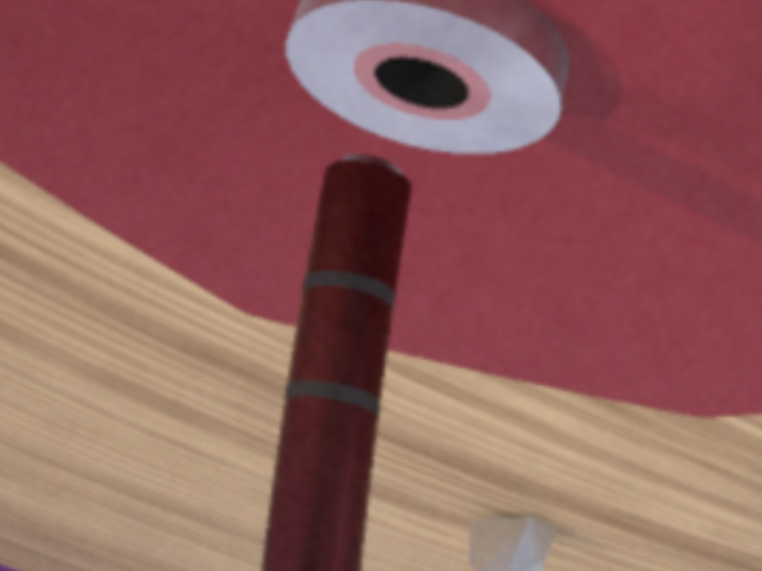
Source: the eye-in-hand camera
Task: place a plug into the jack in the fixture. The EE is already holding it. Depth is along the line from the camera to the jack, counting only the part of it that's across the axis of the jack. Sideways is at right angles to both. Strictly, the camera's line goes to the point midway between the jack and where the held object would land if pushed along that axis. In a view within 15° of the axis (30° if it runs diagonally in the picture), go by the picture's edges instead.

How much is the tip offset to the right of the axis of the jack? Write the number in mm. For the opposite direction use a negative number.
-2.0
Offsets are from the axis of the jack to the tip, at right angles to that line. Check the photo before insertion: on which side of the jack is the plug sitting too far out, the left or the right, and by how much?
The left, 2.0 mm
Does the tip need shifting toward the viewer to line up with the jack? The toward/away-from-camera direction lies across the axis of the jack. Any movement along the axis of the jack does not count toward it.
Yes
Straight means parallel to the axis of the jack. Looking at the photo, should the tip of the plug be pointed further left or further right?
It should be pointed further right.
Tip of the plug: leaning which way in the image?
Left
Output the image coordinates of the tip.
(370, 168)
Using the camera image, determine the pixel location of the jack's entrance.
(421, 83)
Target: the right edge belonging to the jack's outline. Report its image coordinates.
(469, 96)
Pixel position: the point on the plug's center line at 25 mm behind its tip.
(316, 523)
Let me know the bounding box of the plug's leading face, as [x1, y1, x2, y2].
[339, 154, 401, 182]
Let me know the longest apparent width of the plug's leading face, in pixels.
63 px
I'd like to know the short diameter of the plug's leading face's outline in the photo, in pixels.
26 px
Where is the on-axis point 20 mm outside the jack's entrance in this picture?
(358, 346)
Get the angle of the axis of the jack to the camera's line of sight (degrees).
61°
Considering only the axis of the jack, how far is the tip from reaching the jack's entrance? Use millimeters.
6.7 mm
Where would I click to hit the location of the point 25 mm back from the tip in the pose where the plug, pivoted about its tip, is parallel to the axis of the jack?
(291, 517)
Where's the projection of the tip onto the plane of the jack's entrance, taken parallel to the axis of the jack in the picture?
(392, 86)
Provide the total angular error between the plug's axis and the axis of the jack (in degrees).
4°
